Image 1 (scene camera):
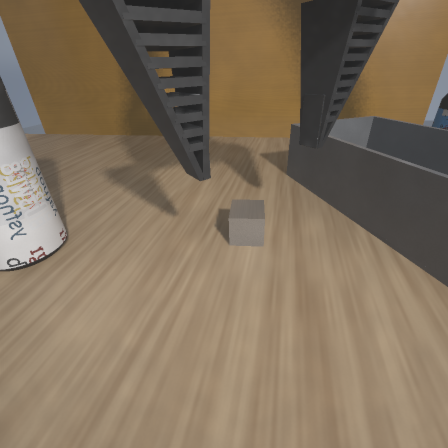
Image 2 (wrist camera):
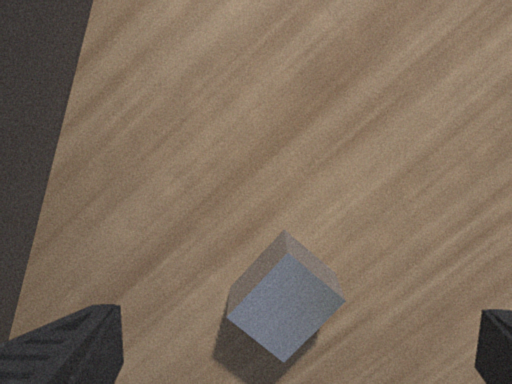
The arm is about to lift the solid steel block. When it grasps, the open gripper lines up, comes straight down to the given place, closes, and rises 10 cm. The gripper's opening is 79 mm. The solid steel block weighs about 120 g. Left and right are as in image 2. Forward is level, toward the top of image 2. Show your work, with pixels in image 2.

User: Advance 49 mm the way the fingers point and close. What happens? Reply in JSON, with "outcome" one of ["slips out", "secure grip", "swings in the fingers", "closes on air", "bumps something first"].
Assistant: Open fingertips: (163, 254) and (410, 257)
Their height above the table: 12 mm
Way in: clear.
The fingers overlap it by 10 mm from their tips.
They meet a corner or a slope.
That's too steep for friction to hold.
Answer: {"outcome": "slips out"}
